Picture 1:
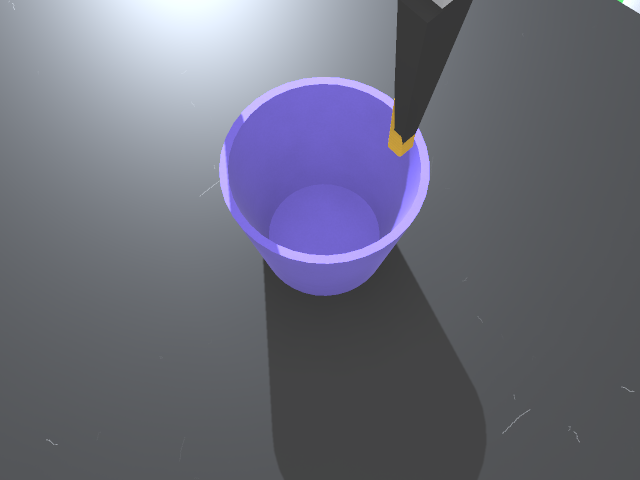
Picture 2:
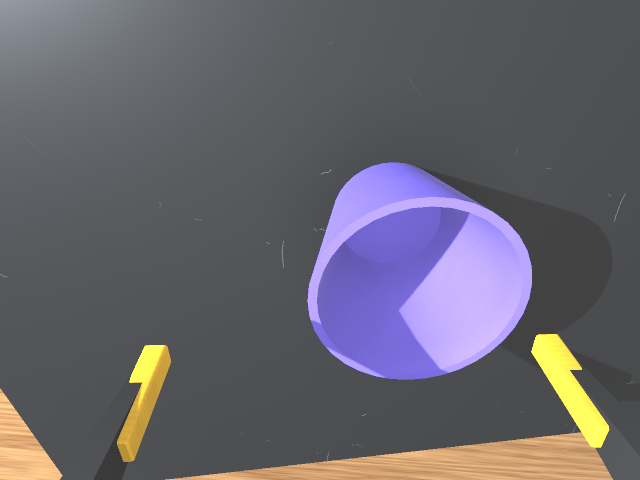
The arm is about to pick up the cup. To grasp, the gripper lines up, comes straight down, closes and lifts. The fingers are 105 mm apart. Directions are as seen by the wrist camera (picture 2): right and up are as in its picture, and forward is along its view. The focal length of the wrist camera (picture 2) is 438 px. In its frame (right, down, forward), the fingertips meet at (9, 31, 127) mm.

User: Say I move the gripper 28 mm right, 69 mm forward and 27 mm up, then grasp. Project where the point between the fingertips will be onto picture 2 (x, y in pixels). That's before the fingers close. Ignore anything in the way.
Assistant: (402, 249)

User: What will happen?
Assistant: It's held firmly, and lifts cleanly.

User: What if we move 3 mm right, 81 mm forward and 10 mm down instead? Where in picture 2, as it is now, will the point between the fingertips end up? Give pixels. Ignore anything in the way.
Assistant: (346, 327)

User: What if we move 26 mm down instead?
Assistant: (352, 436)

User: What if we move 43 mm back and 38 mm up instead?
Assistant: (368, 204)

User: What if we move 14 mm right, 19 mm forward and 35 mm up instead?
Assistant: (390, 228)
